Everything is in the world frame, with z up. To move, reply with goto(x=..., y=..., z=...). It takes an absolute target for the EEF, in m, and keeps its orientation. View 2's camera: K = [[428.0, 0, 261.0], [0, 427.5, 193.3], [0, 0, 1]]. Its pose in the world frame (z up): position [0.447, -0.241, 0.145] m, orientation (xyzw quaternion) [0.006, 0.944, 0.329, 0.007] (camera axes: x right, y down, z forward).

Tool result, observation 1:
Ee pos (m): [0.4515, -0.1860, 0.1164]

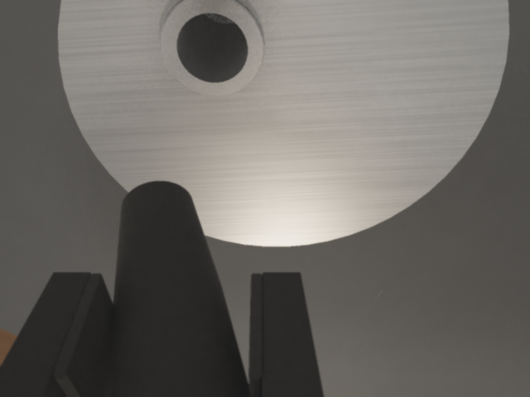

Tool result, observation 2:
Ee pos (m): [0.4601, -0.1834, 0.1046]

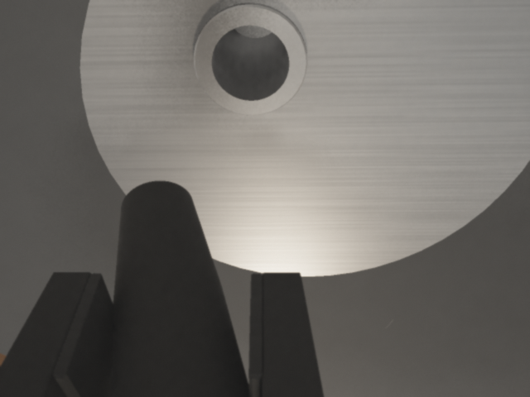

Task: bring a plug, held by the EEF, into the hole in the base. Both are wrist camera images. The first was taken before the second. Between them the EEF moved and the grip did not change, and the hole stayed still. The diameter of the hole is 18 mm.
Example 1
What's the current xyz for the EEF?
[0.4601, -0.1834, 0.1046]
